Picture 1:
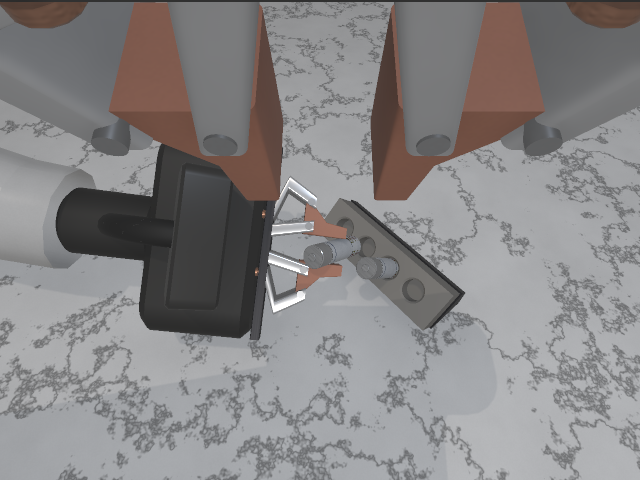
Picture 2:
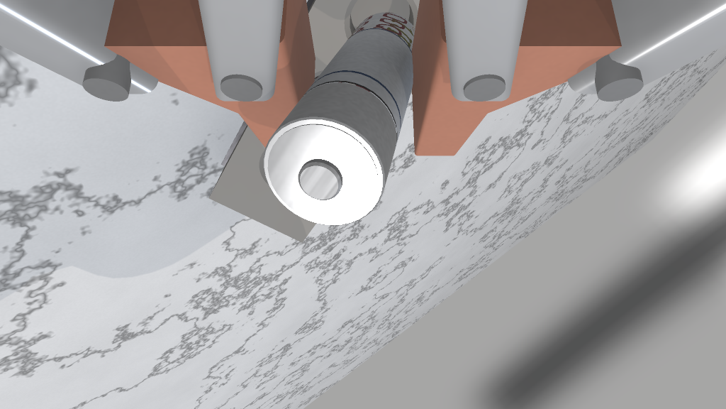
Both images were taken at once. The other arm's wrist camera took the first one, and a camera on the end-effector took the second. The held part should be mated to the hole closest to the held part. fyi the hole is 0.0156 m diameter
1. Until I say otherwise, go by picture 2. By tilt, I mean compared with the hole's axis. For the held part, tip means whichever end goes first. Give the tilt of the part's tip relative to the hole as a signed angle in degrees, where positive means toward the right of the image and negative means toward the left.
+11°
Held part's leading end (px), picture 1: [351, 245]
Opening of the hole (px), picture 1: [364, 247]
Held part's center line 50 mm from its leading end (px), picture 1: [312, 257]
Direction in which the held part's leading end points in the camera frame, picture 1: [0.52, -0.12, 0.85]
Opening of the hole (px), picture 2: [381, 24]
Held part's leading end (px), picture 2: [386, 49]
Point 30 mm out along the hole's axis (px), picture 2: [387, 63]
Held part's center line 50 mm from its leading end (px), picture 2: [322, 177]
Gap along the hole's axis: 21 mm
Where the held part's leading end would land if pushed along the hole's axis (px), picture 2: [382, 24]
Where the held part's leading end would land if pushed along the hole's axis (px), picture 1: [364, 247]
